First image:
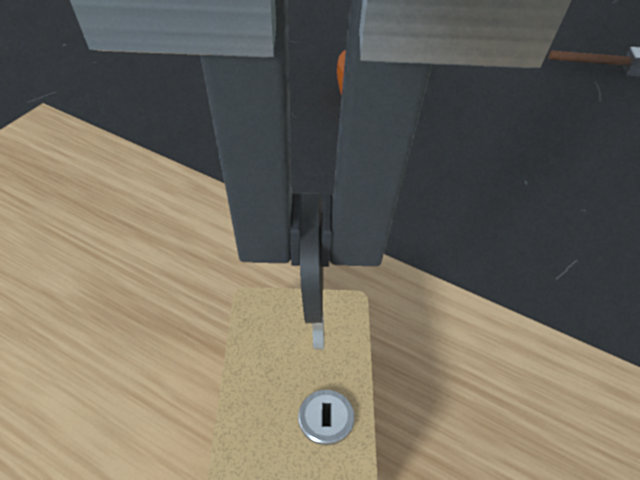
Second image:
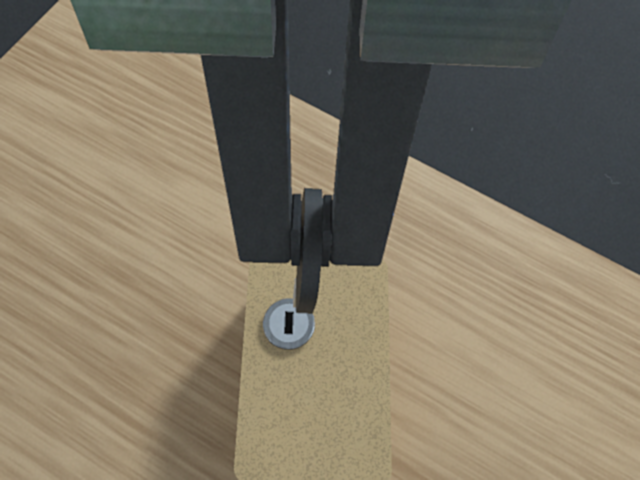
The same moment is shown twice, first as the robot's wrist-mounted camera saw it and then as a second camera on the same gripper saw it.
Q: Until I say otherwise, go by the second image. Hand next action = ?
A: Tilt the gripped item's back end 4.1° to the left, pivoting on its tip. Shift the gripped item 3.6 mm to the left and 1.7 mm toward the top of the picture. Then guide it straight in.
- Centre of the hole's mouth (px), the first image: (326, 414)
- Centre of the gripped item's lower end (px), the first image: (319, 346)
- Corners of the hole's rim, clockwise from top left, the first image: (321, 402), (331, 402), (331, 427), (321, 426)
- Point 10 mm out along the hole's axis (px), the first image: (327, 400)
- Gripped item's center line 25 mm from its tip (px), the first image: (315, 291)
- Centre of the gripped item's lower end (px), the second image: (297, 297)
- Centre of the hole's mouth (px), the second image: (288, 322)
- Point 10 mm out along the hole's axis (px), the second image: (288, 315)
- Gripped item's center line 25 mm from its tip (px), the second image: (304, 269)
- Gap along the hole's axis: 39.6 mm
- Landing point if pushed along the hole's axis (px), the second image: (298, 327)
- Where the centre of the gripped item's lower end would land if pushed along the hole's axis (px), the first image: (315, 409)
